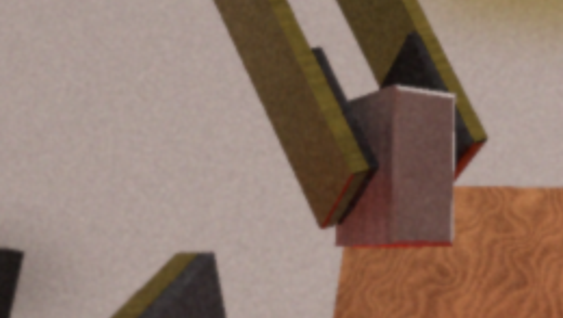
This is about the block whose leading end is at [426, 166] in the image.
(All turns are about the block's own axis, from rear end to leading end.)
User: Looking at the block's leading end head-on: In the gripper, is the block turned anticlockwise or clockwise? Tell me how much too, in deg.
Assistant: clockwise, 18°
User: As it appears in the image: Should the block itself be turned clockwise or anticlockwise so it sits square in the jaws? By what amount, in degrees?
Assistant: anticlockwise, 18°
